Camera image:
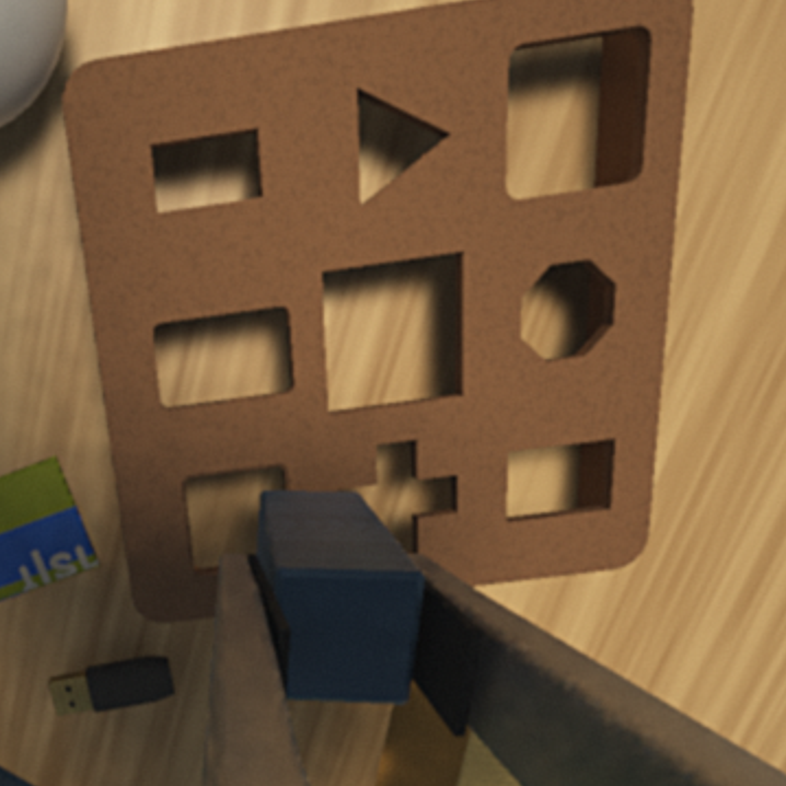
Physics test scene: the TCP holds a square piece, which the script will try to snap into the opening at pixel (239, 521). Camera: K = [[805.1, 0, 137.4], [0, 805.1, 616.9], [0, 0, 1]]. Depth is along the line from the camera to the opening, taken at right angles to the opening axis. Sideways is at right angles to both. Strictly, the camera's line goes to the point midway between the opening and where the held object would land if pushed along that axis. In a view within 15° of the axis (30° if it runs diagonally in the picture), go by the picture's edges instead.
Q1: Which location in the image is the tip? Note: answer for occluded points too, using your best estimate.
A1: [306, 538]

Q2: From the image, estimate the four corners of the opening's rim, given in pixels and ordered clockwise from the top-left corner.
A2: [184, 479], [284, 466], [291, 562], [195, 574]

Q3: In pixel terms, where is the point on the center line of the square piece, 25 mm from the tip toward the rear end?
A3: [316, 566]

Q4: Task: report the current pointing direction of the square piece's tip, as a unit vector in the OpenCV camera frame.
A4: [0.10, -0.34, 0.93]

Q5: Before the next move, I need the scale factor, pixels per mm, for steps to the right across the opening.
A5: 3.9

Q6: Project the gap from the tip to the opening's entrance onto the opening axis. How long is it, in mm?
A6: Hard to tell from nearly end-on: roughly 4 to 26 mm. A side view would help.

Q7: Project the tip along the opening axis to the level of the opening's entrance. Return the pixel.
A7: [300, 531]

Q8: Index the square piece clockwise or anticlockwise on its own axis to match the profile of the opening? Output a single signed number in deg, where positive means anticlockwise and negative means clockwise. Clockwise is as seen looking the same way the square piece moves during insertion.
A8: 8

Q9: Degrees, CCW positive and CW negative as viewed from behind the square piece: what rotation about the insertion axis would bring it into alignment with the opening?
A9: 8°

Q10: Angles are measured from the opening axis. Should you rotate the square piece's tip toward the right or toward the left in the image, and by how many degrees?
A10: Toward the left, 4°

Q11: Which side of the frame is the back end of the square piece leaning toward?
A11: Left

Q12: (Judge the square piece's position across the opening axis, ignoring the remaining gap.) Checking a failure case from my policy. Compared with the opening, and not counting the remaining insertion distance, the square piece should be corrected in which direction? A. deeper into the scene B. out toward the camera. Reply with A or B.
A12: B
